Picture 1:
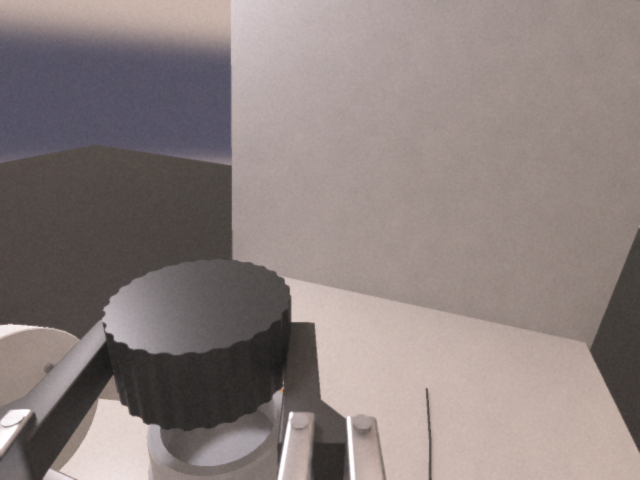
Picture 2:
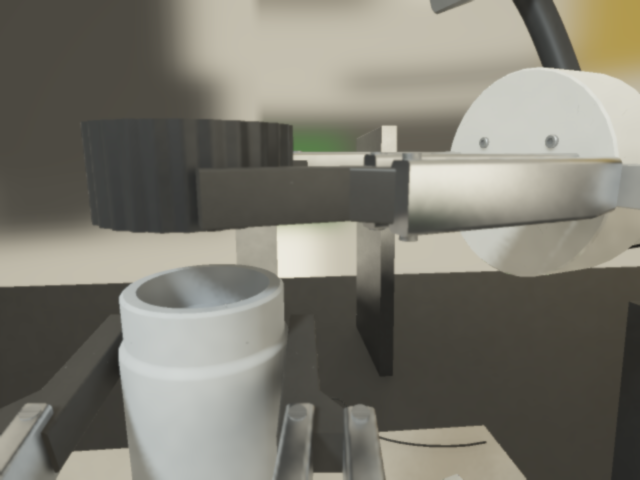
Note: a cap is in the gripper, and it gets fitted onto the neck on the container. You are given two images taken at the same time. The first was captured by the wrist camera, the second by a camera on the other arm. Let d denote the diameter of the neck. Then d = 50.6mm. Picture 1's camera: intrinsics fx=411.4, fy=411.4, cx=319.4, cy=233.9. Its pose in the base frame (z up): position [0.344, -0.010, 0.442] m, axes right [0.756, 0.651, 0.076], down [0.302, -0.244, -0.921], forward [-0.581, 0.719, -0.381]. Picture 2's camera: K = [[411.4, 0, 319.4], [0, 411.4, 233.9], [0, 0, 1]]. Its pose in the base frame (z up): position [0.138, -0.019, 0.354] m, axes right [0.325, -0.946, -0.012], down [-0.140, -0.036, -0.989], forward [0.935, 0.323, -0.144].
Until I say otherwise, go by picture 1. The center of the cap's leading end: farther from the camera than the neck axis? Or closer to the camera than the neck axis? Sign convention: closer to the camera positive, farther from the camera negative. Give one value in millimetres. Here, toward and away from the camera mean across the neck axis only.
-1.4
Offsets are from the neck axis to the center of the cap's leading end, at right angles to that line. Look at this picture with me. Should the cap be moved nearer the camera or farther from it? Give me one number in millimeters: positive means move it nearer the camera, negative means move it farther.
+1.4 mm
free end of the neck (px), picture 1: (219, 415)
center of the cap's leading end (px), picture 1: (208, 363)
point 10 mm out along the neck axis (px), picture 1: (217, 394)
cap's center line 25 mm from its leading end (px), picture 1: (202, 301)
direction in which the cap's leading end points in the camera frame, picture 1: [-0.02, 0.93, 0.37]
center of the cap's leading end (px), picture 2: (199, 214)
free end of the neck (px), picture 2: (205, 284)
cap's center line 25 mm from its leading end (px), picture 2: (194, 130)
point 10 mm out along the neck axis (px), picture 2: (203, 254)
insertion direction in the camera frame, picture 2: [0.00, 0.98, 0.20]
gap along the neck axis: 23.3 mm
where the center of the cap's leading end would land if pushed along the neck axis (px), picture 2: (203, 286)
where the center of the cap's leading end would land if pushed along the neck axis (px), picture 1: (214, 414)
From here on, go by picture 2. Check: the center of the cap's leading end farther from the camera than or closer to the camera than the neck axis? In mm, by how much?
closer, 2.4 mm
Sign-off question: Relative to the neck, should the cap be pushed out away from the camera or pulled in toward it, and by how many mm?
Out away from the camera, 2.4 mm
